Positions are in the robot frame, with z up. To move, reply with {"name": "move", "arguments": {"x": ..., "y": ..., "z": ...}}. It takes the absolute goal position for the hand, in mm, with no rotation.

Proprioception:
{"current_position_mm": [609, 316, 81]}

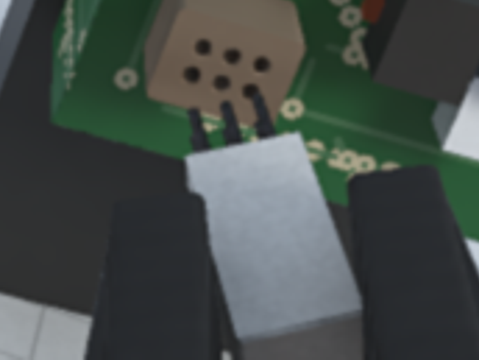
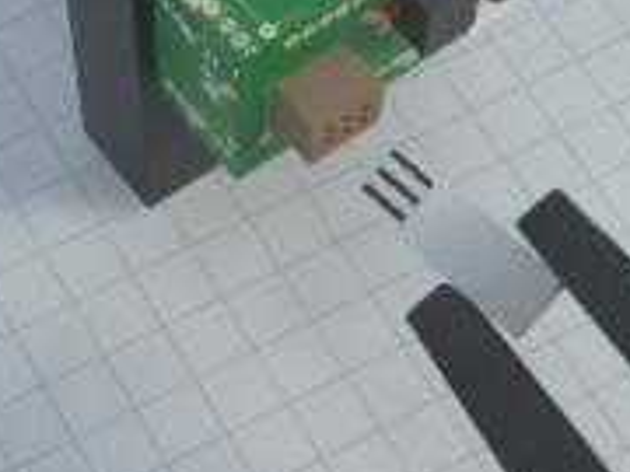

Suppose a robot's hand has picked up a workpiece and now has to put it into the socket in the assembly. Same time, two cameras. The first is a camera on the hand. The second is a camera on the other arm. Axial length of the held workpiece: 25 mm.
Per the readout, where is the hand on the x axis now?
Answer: 609
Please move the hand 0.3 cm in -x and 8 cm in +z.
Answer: {"name": "move", "arguments": {"x": 606, "y": 316, "z": 161}}
